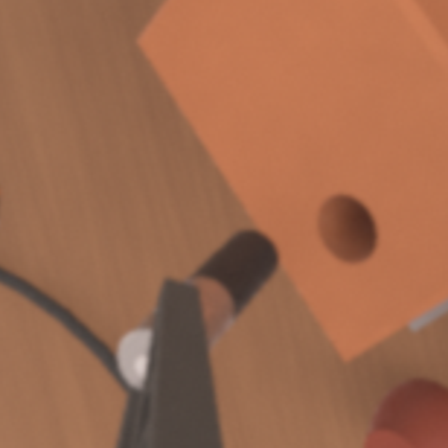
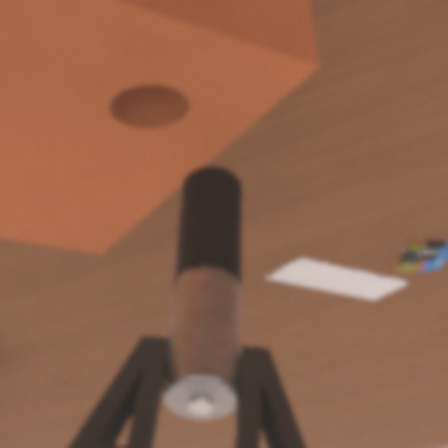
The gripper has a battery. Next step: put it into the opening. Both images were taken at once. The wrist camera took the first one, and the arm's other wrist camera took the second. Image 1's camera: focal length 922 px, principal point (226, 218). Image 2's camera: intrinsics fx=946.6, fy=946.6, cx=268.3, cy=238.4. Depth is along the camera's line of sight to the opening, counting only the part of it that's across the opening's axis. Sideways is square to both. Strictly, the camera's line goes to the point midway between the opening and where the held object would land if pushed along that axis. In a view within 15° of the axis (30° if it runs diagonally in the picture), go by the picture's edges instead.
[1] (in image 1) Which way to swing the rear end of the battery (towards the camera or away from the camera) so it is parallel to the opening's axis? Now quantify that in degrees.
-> Away, 18 deg

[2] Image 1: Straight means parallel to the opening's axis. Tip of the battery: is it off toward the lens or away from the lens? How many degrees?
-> Away from the lens, 18°

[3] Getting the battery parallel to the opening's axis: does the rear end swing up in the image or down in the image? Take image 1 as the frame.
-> Up

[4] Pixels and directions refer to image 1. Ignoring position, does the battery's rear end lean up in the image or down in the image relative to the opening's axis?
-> Down

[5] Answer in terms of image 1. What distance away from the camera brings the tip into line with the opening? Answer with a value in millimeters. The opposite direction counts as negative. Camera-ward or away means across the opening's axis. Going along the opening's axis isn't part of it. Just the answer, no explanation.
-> -15

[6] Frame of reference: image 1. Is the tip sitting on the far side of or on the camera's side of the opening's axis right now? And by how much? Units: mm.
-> Far side, 15 mm
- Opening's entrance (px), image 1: (346, 229)
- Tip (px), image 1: (252, 255)
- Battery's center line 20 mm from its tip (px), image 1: (212, 298)
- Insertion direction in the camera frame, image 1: [0.67, -0.28, 0.69]
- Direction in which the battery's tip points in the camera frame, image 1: [0.36, -0.32, 0.88]
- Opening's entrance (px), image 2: (149, 107)
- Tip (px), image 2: (212, 187)
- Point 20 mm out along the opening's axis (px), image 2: (156, 217)
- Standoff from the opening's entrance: 9 mm
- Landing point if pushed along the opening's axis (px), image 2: (208, 142)
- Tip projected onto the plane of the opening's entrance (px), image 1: (282, 241)

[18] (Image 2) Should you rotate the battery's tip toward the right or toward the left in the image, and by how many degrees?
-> Toward the left, 6°

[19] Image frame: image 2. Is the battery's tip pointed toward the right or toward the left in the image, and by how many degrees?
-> Toward the right, 6°
